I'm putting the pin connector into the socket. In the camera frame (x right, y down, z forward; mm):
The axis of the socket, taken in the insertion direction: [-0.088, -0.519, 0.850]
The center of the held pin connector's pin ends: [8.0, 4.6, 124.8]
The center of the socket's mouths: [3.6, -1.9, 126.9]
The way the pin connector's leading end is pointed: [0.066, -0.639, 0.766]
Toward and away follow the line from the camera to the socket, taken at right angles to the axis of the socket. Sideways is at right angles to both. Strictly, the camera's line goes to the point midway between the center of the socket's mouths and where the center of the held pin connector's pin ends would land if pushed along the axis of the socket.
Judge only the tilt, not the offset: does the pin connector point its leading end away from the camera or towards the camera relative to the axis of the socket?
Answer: Towards

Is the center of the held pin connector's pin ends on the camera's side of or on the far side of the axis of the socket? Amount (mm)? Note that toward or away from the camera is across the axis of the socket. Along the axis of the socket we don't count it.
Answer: Far side, 5.2 mm

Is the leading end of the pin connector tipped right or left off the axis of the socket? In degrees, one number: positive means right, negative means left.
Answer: +10
